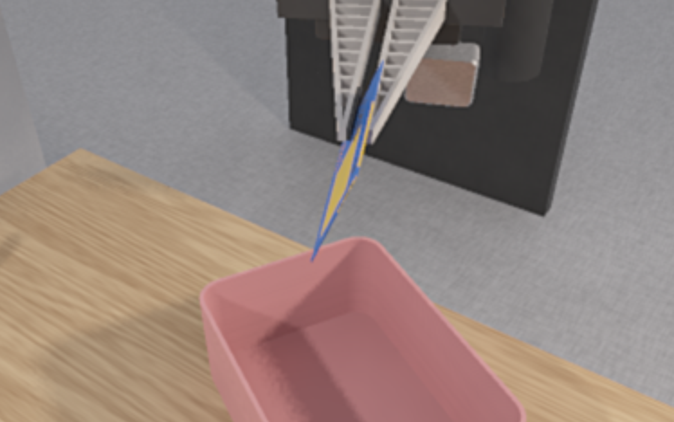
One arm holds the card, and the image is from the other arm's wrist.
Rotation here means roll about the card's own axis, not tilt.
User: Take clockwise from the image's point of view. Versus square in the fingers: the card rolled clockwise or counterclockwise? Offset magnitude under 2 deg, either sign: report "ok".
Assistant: Clockwise
